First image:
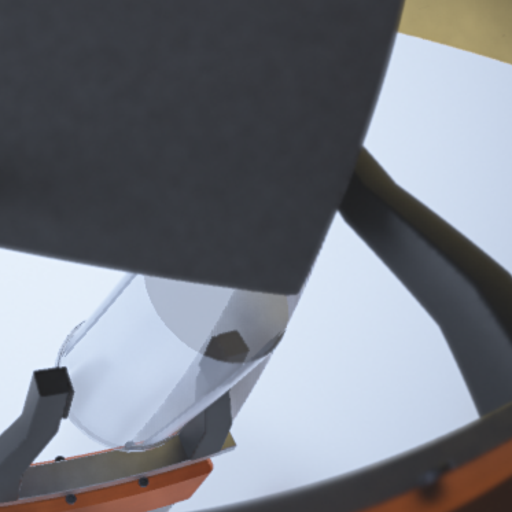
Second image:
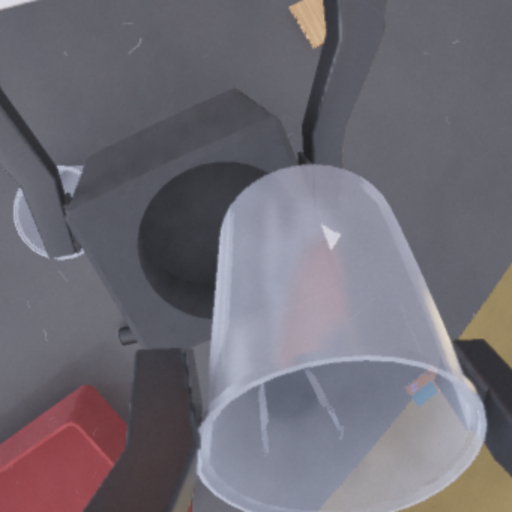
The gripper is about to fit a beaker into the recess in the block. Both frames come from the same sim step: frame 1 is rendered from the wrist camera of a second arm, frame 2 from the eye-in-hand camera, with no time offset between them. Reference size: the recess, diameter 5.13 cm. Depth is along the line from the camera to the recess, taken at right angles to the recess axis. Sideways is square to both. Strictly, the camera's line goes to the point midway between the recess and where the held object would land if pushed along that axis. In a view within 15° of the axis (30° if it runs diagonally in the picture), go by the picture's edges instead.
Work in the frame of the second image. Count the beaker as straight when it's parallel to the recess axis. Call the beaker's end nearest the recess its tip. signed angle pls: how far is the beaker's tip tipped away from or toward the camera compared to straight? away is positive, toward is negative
-10°
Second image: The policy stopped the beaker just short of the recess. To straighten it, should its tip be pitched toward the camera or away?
Its tip should be pitched away from the camera.
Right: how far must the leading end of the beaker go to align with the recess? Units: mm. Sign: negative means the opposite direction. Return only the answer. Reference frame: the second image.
-22
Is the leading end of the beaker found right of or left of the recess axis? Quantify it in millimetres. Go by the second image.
right, 22 mm
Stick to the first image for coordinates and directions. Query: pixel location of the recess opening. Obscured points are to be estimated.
[162, 205]
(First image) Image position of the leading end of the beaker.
[220, 286]
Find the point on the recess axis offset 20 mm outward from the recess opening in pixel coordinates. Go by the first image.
[146, 265]
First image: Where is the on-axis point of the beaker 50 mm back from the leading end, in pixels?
[145, 363]
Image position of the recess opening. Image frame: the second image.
[223, 244]
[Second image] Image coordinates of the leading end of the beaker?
[309, 243]
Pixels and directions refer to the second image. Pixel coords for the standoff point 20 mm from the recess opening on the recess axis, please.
[232, 272]
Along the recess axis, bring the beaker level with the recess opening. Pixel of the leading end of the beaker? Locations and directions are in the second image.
[289, 214]
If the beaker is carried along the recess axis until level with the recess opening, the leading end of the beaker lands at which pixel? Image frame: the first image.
[245, 219]
